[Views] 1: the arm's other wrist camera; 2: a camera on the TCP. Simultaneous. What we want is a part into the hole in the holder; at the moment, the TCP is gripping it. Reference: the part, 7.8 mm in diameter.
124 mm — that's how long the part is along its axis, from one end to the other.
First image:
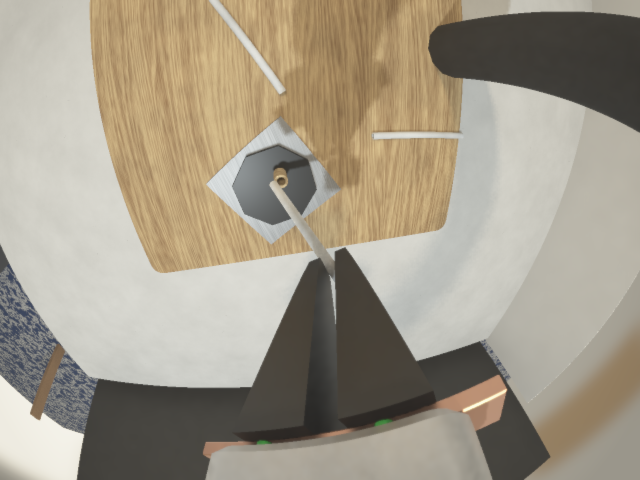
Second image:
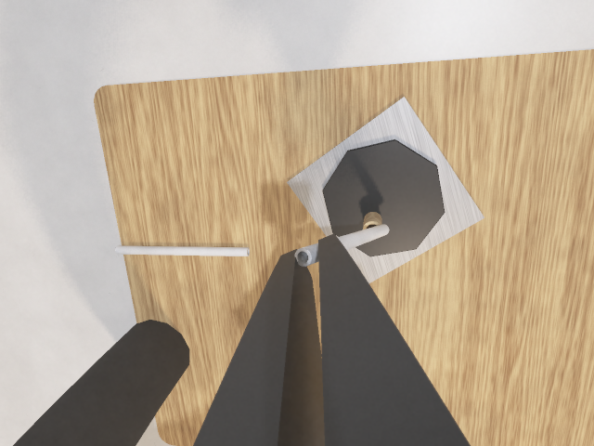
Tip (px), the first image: (273, 184)
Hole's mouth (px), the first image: (281, 181)
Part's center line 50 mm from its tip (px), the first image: (294, 214)
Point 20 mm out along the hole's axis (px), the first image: (282, 189)
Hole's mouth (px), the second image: (372, 230)
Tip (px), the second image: (383, 229)
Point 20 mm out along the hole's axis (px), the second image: (372, 239)
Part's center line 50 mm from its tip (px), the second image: (360, 237)
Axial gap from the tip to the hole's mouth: 1.5 mm
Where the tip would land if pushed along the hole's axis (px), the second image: (383, 229)
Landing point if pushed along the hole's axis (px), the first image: (273, 183)
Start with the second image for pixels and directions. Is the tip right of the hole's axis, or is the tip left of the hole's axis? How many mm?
Right, 7.5 mm
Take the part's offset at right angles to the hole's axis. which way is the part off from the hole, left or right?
right
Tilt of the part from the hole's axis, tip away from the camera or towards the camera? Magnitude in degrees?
Away, 13°
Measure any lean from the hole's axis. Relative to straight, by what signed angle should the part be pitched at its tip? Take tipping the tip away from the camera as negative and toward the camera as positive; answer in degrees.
+13°
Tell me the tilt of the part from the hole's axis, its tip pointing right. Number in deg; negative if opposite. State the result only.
16
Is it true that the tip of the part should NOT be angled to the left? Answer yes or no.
no
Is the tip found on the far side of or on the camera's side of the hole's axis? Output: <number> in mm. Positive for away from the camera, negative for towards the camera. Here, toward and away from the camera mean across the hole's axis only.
-0.9
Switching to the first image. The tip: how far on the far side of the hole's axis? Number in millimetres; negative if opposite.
0.8
